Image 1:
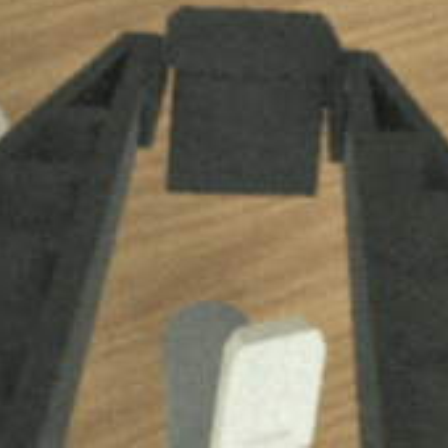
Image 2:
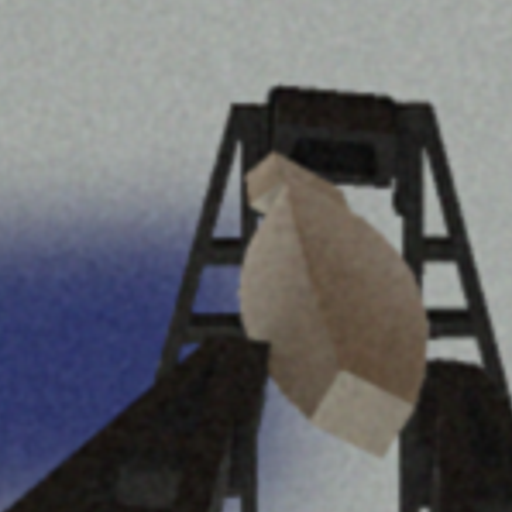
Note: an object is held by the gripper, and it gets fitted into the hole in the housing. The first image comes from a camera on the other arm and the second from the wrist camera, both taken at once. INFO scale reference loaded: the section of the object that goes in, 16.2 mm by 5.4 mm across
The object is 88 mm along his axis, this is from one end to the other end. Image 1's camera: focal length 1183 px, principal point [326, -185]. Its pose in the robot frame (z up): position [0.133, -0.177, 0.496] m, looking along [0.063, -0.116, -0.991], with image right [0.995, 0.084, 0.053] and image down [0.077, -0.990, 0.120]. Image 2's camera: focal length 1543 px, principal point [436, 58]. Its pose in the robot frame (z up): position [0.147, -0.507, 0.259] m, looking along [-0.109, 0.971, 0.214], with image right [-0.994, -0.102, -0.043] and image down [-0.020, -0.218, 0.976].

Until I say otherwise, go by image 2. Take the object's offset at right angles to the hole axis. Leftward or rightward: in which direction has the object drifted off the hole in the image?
Leftward
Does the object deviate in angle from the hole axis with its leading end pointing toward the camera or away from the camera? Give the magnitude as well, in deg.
1° away
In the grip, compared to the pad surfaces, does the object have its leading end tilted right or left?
left
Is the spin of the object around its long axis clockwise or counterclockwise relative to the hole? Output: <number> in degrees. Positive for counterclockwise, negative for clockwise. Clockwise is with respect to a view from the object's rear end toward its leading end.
-25
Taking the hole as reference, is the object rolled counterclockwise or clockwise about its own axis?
clockwise
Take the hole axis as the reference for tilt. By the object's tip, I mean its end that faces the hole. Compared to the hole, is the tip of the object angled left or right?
Left.
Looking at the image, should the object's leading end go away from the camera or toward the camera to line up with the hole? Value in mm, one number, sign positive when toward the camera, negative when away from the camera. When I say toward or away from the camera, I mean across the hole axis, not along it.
-4
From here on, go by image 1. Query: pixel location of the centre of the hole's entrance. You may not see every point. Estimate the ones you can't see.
[240, 180]
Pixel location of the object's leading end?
[272, 330]
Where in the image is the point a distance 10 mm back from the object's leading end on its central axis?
[263, 391]
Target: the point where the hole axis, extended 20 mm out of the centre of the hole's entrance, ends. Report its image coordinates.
[230, 311]
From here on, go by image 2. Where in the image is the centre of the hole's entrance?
[334, 156]
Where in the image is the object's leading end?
[298, 181]
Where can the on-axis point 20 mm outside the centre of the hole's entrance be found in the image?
[338, 192]
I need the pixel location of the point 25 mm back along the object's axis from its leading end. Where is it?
[311, 229]
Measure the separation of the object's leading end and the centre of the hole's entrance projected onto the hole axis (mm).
24
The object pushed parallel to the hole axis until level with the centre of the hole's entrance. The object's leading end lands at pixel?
[296, 139]
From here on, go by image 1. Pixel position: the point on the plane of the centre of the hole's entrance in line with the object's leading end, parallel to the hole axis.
[286, 173]
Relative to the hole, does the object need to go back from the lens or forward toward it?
Forward toward the lens, 3 mm.
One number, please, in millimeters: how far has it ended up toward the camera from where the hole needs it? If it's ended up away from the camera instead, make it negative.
-3 mm
